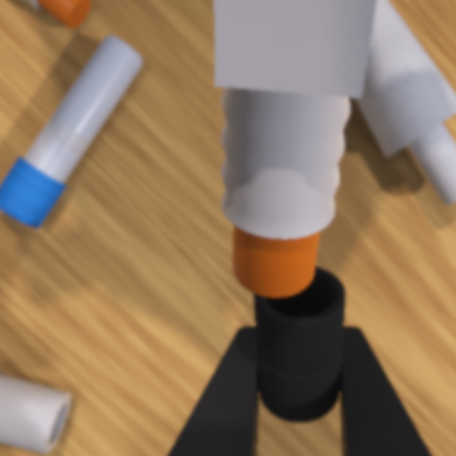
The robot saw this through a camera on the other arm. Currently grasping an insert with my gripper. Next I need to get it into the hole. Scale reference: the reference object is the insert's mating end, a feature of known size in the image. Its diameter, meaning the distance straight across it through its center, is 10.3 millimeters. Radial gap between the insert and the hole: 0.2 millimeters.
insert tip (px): x=273, y=271
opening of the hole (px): x=299, y=291
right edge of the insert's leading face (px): x=311, y=273
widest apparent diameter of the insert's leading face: 77 px
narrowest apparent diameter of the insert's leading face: 50 px
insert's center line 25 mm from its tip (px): x=287, y=79
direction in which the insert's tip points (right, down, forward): [-0.09, 0.75, 0.66]
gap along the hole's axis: 11.8 mm
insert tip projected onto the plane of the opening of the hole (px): x=275, y=336
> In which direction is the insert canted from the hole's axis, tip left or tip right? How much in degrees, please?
left, 5 degrees
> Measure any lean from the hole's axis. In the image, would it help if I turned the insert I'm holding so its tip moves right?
Yes
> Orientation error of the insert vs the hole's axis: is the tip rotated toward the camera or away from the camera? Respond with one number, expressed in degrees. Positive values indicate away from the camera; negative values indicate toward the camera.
1
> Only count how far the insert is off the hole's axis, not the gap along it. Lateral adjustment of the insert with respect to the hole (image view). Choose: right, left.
Right
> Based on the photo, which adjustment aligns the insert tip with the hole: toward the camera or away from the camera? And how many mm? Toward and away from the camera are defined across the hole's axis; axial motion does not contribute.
away, 9.7 mm
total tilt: 5 degrees
